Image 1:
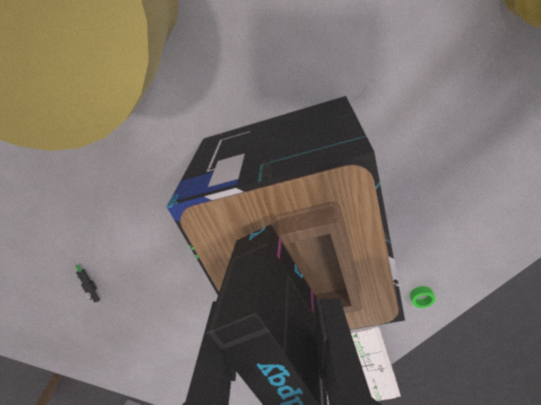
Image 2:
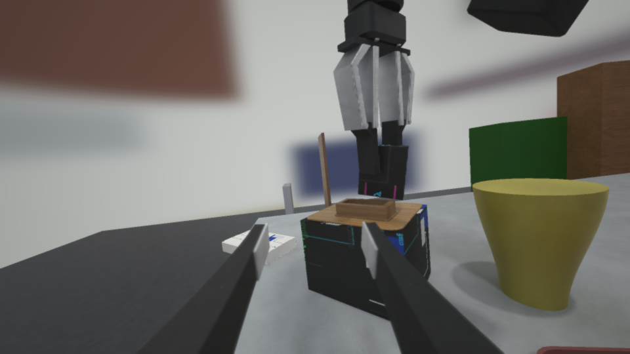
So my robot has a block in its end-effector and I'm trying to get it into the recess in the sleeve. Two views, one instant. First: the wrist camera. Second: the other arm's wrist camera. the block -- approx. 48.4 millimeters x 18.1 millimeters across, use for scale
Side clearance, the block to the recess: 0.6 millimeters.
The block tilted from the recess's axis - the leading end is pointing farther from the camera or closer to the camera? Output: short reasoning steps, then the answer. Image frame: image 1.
If it were straight, the block would be seen about 44° from end-on
It's seen about 35° from end-on
Its rear end leans 44 - 35 = 9° closer to the camera, so its leading end points farther from the camera
Final answer: farther
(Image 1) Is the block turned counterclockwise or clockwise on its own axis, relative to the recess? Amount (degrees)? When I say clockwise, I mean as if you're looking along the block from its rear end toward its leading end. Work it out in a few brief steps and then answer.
Across its leading end, its midline runs from [263, 278] to [295, 265]
Matched to the recess, that would run from [262, 275] to [296, 268]
So it's rolled about 12° counterclockwise
Final answer: counterclockwise, 12°
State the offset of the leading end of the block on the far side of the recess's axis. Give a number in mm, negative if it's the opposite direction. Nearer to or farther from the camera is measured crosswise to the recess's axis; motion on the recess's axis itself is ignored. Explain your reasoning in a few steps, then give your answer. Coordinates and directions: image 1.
Image 1: leading end at [279, 272], recess at [322, 276]
Image 2: leading end at [380, 195], recess at [364, 201]
Let g be the gap along the axis, d the offset away from image 1's camera, and s the offset to the right in image 1
s ≈ -20.5 mm
In image 1 it looks -3.7 mm out along the axis: 0.71 g + 0.7 d + 0.06 s = -3.7
In image 2 it looks 6.5 mm out along the axis: 0.97 g + 0.15 d - 0.18 s = 6.5
Solving: g = 4.1 mm, d = -7.7 mm
Final answer: -7.7
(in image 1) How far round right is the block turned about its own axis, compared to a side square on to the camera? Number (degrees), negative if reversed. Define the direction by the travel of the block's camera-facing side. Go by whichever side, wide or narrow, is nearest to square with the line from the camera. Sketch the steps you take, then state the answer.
Across its leading end, its midline runs from [263, 278] to [295, 265]
Square to the camera, that would run from [261, 270] to [297, 273]
So it's rolled about 33° left
Final answer: -33
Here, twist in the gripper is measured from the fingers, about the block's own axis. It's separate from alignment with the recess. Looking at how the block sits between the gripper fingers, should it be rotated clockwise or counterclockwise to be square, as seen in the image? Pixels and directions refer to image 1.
Clockwise
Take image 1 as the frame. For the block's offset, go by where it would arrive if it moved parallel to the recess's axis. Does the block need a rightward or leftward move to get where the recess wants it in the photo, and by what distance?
Rightward, 20.5 mm
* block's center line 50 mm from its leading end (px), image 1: [271, 359]
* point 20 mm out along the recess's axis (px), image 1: [326, 309]
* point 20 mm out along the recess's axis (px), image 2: [362, 184]
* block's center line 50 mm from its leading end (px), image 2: [384, 151]
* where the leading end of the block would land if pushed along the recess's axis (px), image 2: [381, 198]
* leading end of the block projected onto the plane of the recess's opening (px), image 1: [279, 266]
